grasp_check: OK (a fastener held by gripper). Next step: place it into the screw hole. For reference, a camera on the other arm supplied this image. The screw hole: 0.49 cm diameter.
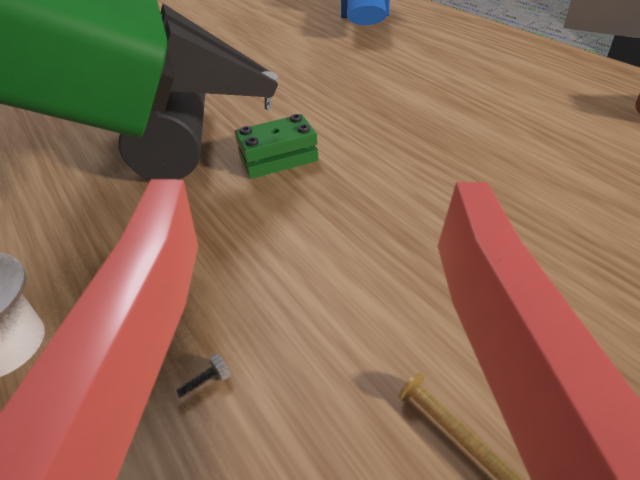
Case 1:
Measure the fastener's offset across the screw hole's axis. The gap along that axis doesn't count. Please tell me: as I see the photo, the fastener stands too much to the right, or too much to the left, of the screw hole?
Too much to the left

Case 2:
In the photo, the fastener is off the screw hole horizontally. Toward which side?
The left side

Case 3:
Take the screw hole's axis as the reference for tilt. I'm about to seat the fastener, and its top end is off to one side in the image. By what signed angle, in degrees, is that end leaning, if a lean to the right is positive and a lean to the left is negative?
8.2°
